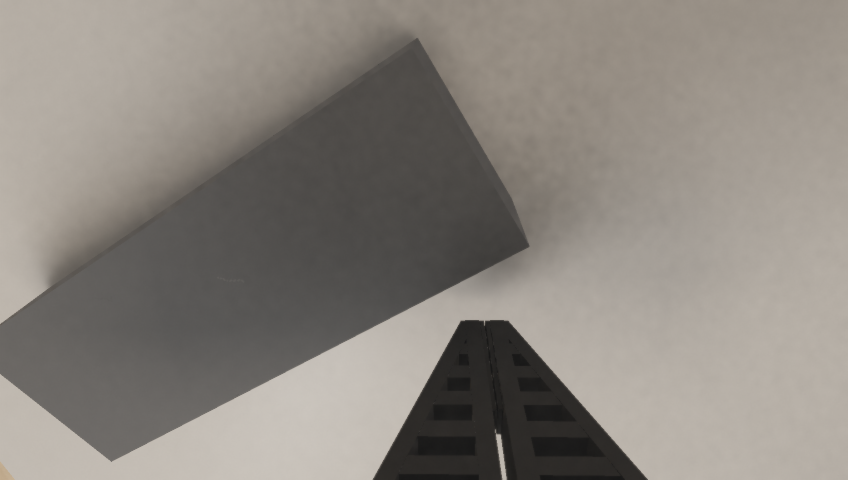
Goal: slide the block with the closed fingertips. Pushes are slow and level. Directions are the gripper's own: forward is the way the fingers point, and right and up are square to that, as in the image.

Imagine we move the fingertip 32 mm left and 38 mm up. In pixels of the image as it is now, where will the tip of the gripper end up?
[325, 172]

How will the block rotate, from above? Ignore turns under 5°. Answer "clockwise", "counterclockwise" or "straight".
counterclockwise

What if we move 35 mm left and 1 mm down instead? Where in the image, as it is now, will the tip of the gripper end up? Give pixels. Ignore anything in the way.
[333, 334]
